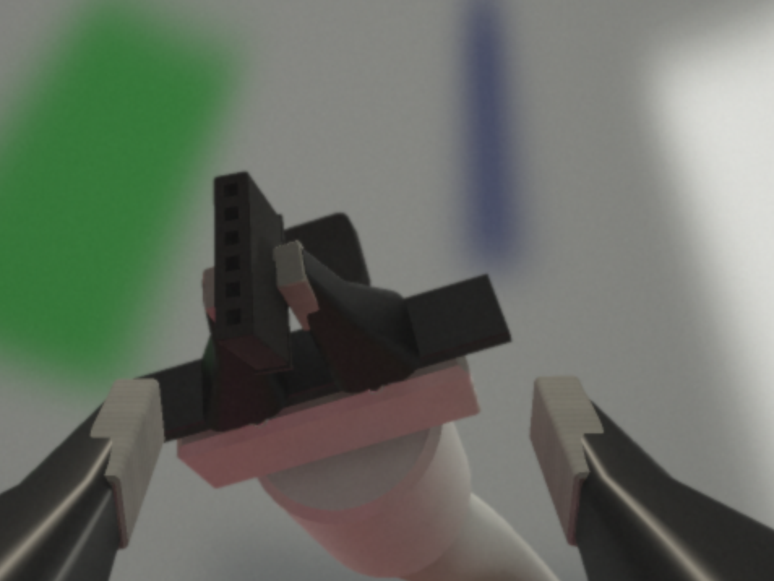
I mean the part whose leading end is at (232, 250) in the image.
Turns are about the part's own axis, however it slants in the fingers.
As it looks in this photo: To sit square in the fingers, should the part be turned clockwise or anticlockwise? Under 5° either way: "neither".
anticlockwise
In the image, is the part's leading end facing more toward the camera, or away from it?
toward
